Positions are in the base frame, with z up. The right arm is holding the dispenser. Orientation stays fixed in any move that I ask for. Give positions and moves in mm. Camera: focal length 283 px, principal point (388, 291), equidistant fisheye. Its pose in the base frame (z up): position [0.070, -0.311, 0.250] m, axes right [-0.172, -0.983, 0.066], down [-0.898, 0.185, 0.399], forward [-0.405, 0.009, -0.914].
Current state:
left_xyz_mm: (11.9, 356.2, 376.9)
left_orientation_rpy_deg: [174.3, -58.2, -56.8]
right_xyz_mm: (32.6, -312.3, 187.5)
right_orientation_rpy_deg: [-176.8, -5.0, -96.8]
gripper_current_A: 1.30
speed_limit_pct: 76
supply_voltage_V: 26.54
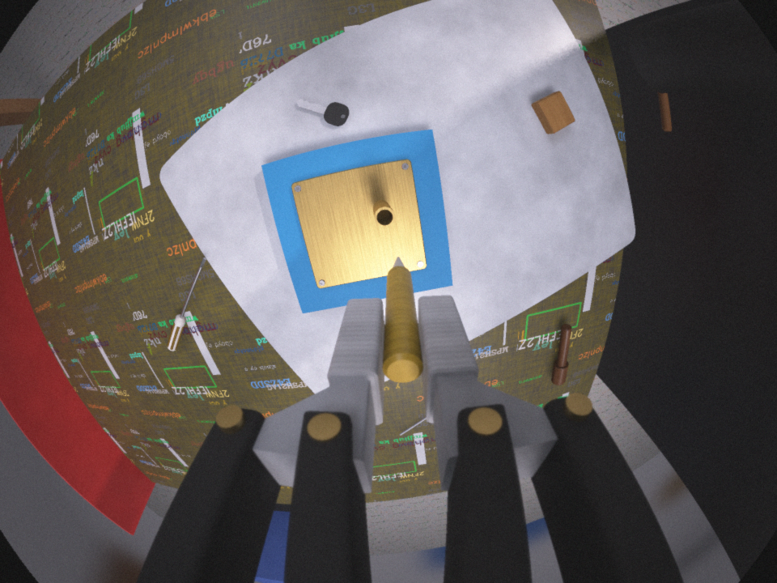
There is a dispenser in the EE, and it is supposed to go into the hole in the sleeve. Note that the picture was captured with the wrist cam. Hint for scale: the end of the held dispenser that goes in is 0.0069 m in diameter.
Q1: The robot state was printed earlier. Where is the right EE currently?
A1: (32.6, -312.3, 187.5)

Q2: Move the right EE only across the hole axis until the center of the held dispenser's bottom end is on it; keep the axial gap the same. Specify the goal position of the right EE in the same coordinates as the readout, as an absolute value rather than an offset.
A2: (41.1, -311.3, 187.5)
